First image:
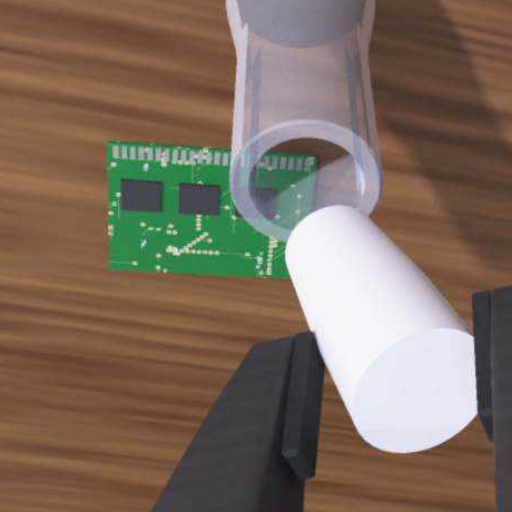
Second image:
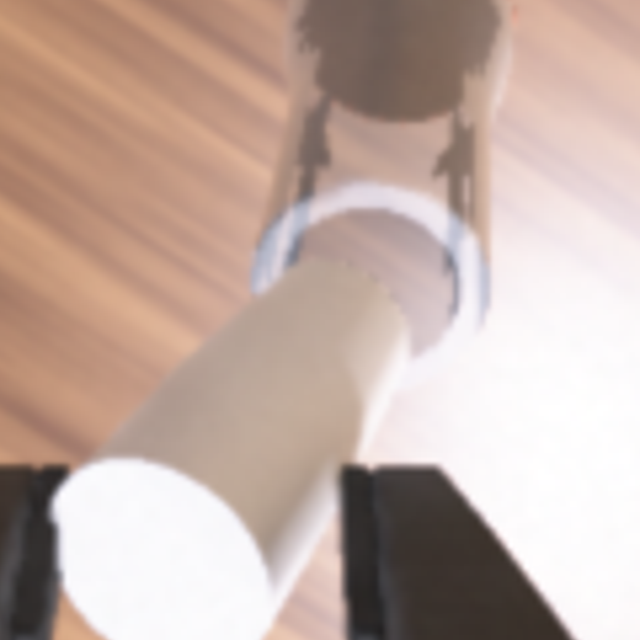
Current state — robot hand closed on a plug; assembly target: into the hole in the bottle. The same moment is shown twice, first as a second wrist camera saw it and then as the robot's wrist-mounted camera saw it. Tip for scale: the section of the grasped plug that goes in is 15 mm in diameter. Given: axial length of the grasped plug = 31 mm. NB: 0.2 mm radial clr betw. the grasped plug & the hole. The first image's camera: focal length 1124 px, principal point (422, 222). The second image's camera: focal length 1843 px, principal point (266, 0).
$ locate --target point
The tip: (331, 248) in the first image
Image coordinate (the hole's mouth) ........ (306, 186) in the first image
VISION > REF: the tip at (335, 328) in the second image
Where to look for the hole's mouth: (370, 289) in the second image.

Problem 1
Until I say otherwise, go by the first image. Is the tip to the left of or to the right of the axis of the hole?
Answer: Right
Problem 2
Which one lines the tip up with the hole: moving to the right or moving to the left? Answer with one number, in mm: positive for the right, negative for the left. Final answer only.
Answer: -2.9
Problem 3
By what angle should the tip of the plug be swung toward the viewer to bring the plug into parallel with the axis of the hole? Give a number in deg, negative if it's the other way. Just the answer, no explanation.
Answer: 7
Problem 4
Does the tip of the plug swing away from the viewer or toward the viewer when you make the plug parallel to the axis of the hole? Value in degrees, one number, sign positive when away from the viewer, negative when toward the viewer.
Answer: -7
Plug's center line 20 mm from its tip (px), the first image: (386, 334)
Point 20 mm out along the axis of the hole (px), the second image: (355, 421)
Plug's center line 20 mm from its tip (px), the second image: (229, 470)
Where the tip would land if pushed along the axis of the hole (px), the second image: (345, 259)
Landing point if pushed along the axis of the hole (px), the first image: (328, 196)
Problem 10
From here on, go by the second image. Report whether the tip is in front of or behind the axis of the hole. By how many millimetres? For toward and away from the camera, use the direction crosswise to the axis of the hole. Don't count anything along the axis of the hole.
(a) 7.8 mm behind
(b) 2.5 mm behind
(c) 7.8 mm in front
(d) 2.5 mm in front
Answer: d
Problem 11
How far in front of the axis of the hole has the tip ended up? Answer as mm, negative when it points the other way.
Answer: 2.5
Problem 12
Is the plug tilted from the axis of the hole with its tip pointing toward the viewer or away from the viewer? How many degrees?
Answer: 3° toward
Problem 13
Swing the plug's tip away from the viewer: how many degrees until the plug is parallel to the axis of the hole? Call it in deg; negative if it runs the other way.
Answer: 3
